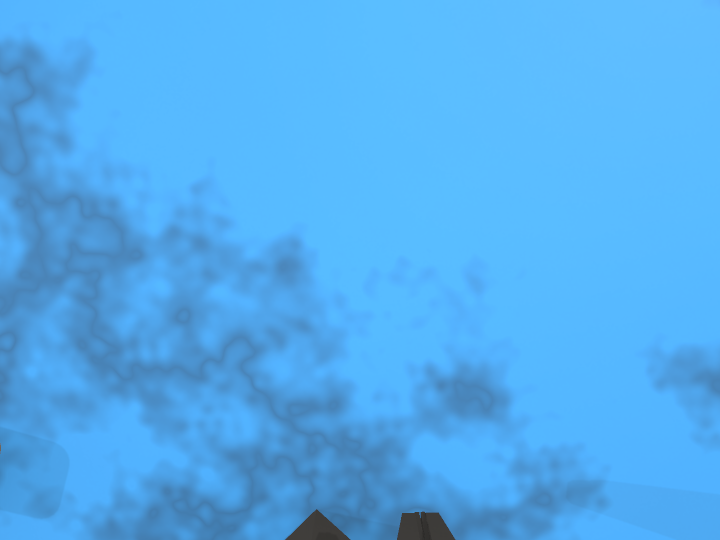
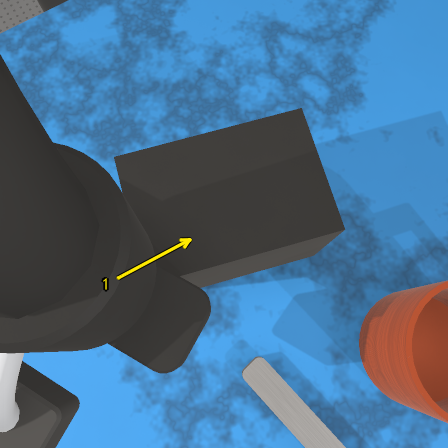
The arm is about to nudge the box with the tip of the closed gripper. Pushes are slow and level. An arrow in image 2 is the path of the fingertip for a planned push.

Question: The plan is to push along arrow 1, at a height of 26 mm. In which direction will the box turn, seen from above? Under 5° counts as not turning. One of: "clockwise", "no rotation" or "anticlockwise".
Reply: no rotation
